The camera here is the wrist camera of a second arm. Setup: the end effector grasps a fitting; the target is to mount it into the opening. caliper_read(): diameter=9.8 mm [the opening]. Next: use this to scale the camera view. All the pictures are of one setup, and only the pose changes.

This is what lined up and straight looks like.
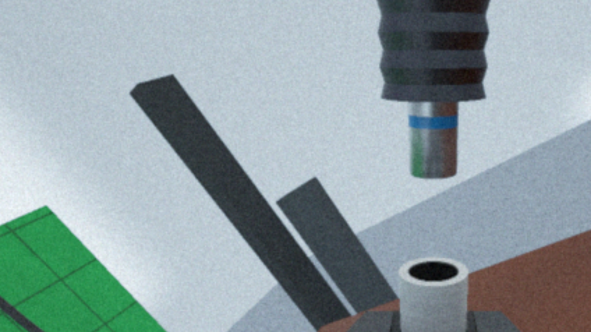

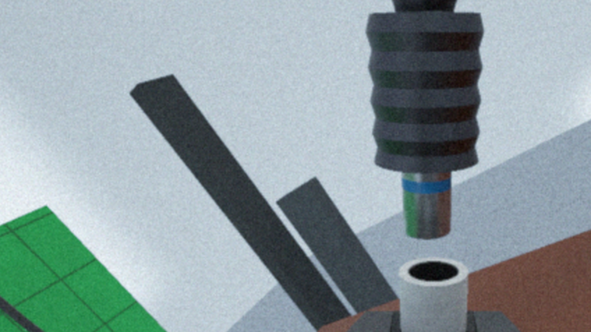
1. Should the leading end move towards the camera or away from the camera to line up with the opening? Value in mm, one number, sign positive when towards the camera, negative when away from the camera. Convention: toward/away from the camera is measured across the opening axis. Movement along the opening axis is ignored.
-4.3
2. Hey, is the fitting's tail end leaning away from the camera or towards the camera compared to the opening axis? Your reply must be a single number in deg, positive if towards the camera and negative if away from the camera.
2

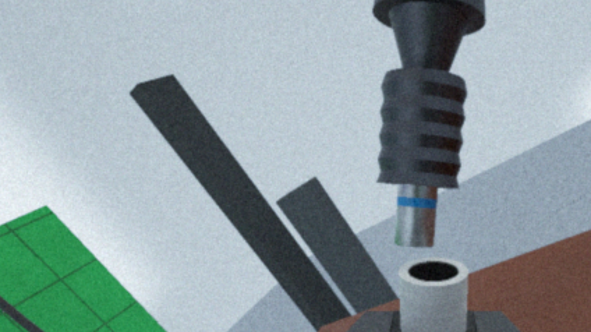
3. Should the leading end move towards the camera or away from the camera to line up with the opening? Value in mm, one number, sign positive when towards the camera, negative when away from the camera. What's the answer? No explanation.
10.6
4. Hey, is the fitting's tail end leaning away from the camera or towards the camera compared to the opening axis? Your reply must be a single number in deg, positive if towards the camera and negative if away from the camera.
-16

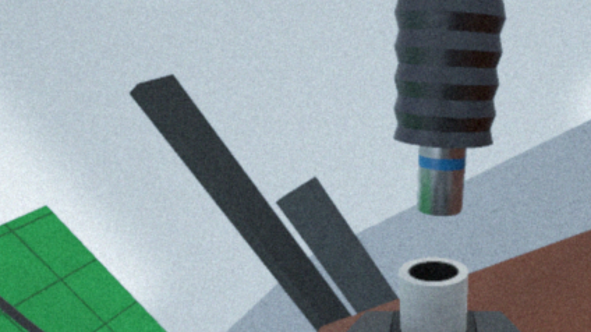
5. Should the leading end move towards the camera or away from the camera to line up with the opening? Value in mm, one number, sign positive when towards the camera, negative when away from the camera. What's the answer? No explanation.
0.9
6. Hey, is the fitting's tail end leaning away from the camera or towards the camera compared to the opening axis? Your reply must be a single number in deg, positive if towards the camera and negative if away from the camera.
-1

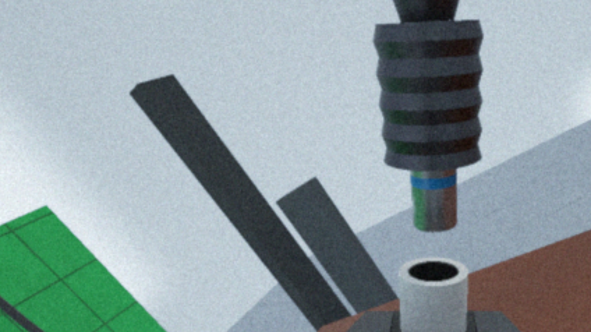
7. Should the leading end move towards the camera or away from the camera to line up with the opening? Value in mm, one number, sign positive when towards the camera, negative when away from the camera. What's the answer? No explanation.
1.6
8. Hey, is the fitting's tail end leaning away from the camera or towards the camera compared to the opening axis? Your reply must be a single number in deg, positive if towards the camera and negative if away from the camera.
3

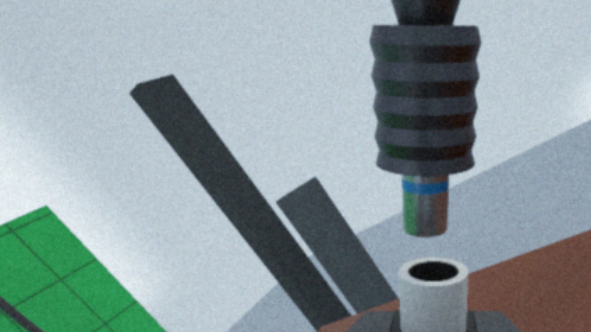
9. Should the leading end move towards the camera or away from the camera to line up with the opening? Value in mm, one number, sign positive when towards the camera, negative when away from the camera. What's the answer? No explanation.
0.4
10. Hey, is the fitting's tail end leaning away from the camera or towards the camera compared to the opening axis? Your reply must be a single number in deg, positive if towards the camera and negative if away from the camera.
3

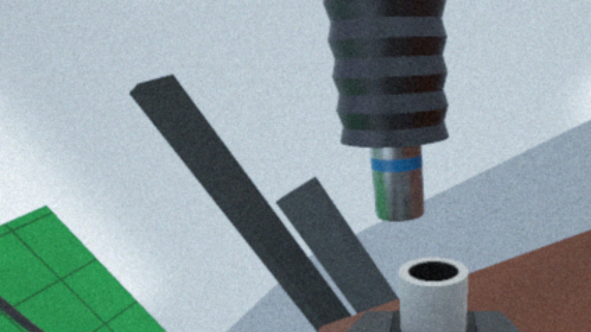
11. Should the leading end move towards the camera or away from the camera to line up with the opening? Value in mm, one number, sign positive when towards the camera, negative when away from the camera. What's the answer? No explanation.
-5.9
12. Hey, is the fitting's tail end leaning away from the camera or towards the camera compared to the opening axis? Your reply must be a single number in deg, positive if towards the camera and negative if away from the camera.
-1

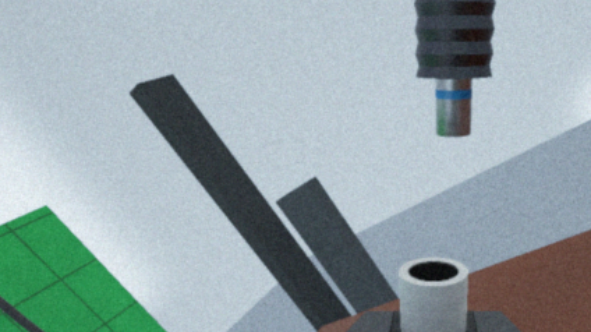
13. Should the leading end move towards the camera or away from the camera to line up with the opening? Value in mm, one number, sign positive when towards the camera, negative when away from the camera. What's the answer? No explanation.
34.7
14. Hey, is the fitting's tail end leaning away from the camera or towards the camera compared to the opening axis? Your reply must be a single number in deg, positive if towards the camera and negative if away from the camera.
1
